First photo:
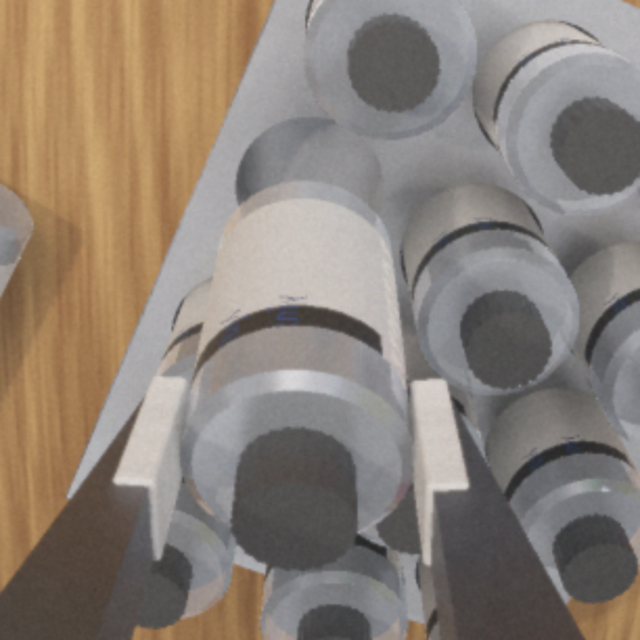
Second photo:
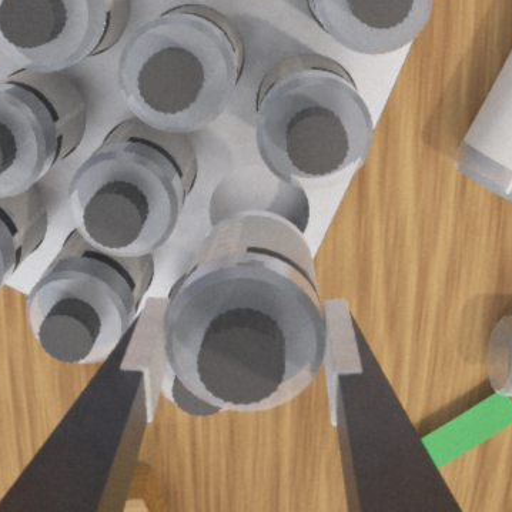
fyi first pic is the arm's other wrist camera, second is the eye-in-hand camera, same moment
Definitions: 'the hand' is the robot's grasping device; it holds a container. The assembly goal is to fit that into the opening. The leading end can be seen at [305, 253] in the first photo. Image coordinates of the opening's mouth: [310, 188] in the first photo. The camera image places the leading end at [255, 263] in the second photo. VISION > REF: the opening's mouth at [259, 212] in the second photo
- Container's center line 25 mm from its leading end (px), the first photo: [302, 319]
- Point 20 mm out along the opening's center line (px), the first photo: [307, 213]
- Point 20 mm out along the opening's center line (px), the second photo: [258, 232]
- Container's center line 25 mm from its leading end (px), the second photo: [251, 287]
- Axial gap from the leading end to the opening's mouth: 46 mm
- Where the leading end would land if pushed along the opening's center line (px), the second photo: [258, 212]
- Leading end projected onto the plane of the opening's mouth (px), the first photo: [311, 188]

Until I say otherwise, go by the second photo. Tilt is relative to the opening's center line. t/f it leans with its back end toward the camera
true

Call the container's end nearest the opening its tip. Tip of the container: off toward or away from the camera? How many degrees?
Away, 9°

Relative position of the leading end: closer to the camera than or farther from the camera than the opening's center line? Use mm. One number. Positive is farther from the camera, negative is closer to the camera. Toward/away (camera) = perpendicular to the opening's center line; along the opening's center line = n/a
0

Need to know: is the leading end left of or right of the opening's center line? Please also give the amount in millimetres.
0 mm
